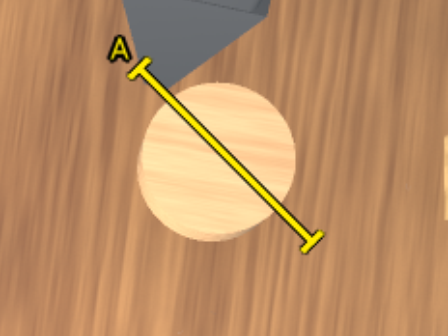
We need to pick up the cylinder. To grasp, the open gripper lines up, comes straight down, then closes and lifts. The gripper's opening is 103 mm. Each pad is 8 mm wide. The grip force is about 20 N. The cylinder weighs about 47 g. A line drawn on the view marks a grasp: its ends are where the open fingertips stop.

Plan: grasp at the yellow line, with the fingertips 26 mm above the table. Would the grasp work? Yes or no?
No
